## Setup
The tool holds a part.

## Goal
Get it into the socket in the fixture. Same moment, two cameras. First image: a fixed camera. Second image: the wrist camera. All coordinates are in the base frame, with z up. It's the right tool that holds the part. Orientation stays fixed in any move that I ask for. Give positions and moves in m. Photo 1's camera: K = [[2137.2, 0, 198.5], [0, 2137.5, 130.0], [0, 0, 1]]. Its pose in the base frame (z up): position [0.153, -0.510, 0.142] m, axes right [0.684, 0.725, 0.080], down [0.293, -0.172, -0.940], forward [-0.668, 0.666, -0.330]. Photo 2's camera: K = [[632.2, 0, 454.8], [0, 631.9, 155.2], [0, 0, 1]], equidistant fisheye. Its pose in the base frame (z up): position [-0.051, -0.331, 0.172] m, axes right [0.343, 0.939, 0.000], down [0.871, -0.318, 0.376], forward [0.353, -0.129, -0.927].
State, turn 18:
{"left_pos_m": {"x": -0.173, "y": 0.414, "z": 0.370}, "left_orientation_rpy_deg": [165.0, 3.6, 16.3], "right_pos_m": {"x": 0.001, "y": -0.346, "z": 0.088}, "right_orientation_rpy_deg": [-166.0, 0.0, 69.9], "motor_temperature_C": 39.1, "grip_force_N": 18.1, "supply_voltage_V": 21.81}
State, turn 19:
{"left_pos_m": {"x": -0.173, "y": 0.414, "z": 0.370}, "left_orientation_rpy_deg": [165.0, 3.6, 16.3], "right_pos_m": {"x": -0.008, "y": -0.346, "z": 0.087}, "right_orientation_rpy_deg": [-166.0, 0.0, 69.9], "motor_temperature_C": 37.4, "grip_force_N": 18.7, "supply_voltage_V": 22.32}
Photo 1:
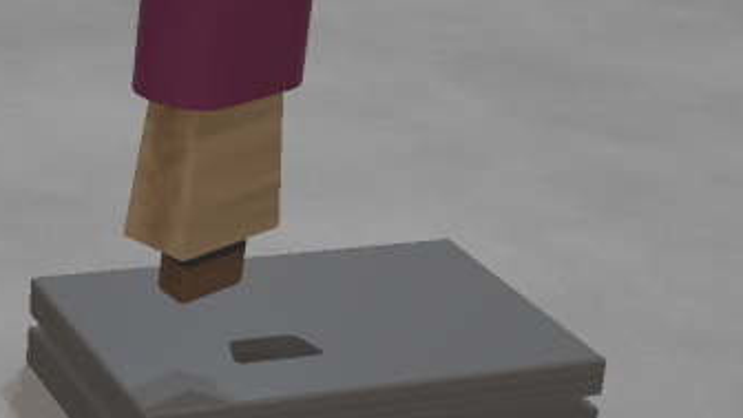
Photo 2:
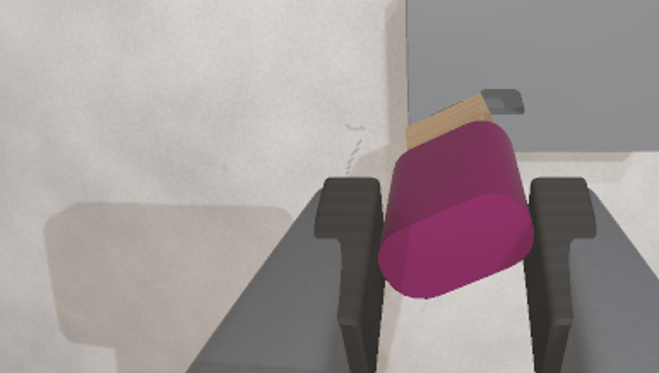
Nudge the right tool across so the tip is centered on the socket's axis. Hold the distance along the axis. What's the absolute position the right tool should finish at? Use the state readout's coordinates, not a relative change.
{"x": -0.005, "y": -0.335, "z": 0.087}
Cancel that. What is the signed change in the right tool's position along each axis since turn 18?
{"x": -0.009, "y": 0.000, "z": -0.001}
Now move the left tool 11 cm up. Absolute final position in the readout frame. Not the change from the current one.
{"x": -0.173, "y": 0.414, "z": 0.480}
